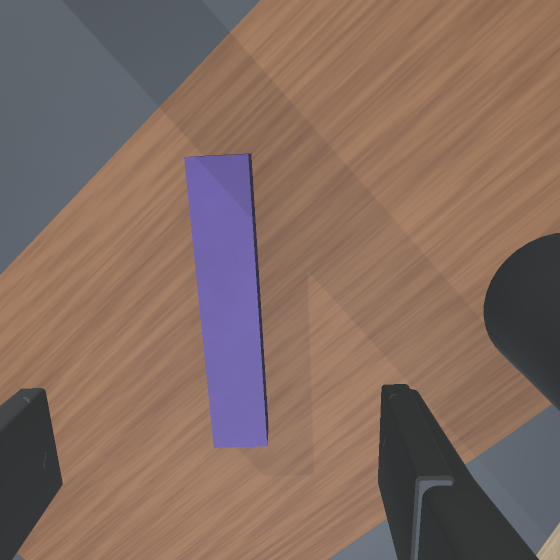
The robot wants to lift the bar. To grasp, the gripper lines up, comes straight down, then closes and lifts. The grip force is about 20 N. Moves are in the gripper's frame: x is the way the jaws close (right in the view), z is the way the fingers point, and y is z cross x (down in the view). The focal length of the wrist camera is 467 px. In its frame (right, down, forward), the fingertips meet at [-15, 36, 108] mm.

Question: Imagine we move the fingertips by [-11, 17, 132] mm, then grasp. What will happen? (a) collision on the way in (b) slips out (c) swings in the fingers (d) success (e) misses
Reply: d

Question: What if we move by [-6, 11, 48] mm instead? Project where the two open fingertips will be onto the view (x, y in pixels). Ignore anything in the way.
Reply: [113, 379] and [335, 377]

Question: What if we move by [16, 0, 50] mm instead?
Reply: [176, 347] and [401, 344]
